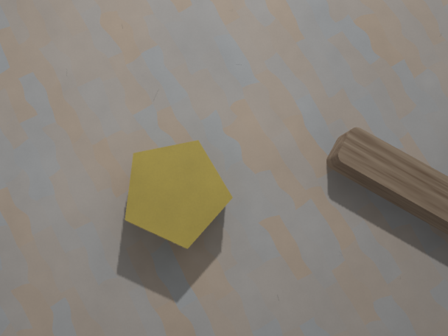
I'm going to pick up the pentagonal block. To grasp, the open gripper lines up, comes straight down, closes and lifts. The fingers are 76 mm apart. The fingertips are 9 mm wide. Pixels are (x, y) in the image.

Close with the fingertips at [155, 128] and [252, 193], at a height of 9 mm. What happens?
It slips out as the fingers close.
